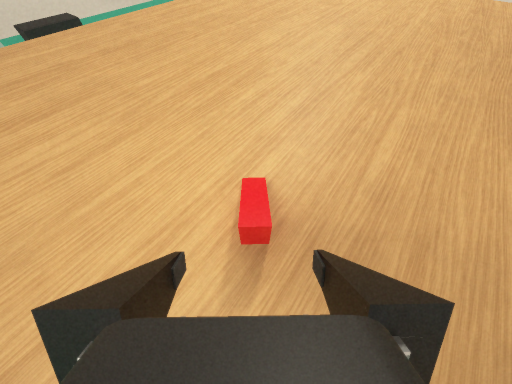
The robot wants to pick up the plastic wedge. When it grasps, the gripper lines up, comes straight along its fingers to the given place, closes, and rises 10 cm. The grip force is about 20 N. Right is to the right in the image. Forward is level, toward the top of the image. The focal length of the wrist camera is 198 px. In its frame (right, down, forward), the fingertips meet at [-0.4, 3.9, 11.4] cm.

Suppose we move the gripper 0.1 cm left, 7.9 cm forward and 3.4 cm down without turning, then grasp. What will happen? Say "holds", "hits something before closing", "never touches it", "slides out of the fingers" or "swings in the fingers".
never touches it

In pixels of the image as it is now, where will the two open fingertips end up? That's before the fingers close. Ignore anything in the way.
[212, 185] and [289, 184]

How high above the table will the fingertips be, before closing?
3.7 cm
